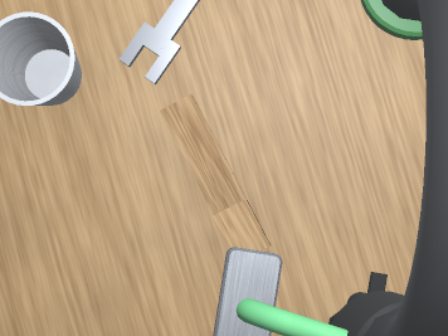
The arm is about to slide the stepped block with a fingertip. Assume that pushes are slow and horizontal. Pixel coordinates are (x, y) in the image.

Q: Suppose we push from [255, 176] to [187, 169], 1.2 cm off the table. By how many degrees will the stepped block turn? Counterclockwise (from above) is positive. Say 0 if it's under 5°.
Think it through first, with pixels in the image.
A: In the image, it goes mostly left.
The center of mass is at [225, 198].
The push's line passes above the center of mass.
Pushing left, above the center of mass, turns it counterclockwise.
Answer: 29
